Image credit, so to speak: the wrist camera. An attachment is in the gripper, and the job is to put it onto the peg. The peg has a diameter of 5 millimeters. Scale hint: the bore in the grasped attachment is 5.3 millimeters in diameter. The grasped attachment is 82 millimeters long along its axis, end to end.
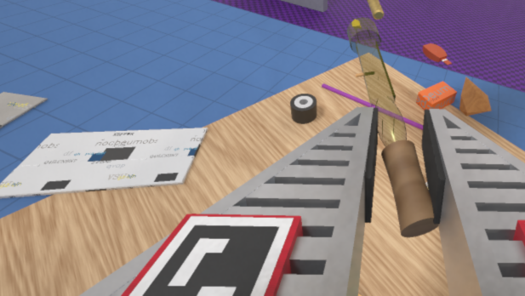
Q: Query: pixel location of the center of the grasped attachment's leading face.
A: (361,29)

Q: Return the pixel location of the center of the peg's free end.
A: (378,15)

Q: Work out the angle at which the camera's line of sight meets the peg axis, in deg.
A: 34°

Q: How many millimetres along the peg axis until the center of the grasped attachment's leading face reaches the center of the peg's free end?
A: 2.7 mm

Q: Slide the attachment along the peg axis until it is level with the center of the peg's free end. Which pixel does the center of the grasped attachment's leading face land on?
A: (360,26)

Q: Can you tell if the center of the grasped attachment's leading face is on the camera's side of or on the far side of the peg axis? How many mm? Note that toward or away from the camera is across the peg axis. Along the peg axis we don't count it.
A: far side, 2.5 mm

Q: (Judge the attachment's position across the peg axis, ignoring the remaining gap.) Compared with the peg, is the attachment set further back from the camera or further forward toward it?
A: Further back

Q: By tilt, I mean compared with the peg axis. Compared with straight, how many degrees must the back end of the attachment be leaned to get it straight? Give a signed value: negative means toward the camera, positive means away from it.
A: +2°
